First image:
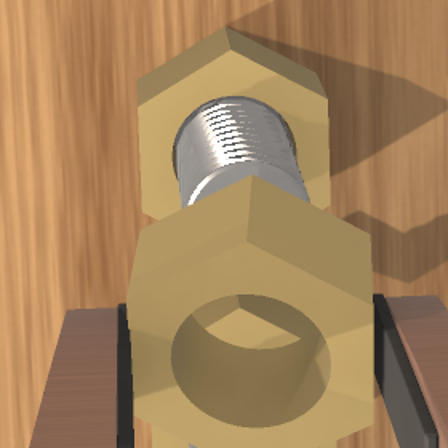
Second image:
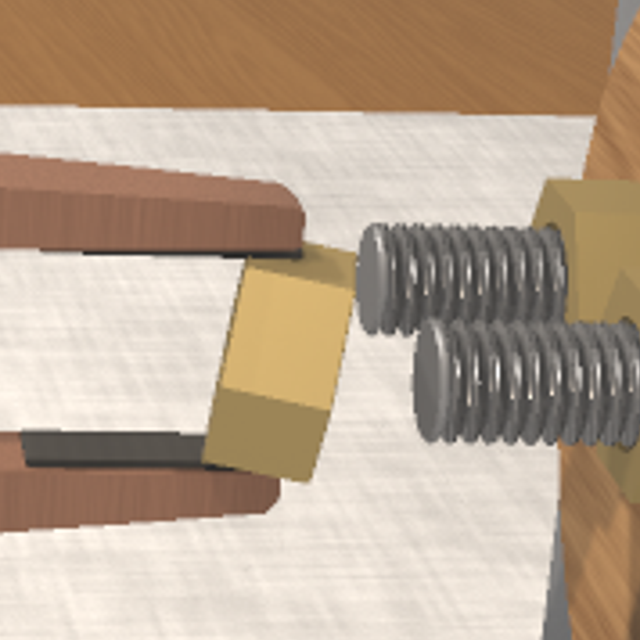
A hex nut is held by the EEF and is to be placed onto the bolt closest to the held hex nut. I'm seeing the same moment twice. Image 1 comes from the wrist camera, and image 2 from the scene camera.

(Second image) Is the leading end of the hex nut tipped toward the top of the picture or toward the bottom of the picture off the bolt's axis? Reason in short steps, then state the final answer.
Leading end at (334, 367)
10 mm back along its center line: (255, 350)
If it were straight, that would be at (254, 366)
The difference has a component of 15.9 px toward the top of the picture
At about 8.14 px/mm, that's 15.9 / 8.14 = 2.0 mm
Its rear end leans asin(2.0 / 10) = 12° that way, so its leading end points toward the bottom of the picture
So: Down
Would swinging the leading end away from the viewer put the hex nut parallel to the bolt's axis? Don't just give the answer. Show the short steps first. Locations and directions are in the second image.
If it were straight, the hex nut would be seen about 78° from end-on
It's seen about 86° from end-on
Its rear end leans 86 - 78 = 8° away from the viewer, so its leading end points toward the viewer
So: Yes
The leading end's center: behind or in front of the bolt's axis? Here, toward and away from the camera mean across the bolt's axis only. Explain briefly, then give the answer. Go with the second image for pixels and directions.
The second image: leading end at (334, 367), bolt at (426, 380)
The first image: leading end at (256, 286), bolt at (249, 224)
Let g be the gap along the axis, d the offset away from the second image's camera, and s the offset downward in the second image
s ≈ -1.4 mm
In the second image it looks 11.4 mm out along the axis: 0.97 g + 0.24 d = 11.4
In the first image it looks 6.9 mm out along the axis: 0.36 g + 0.91 d - 0.19 s = 6.9
Solving: g = 11.0 mm, d = 2.9 mm
So: Behind
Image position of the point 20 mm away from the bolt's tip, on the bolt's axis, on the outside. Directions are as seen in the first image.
(263, 291)
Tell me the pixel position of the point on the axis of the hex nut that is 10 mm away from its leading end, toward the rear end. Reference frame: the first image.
(252, 341)
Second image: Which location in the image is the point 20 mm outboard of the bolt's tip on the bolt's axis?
(266, 377)
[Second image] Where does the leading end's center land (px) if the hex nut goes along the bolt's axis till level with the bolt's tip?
(420, 369)
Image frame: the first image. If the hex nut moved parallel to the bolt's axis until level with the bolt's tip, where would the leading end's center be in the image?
(248, 250)
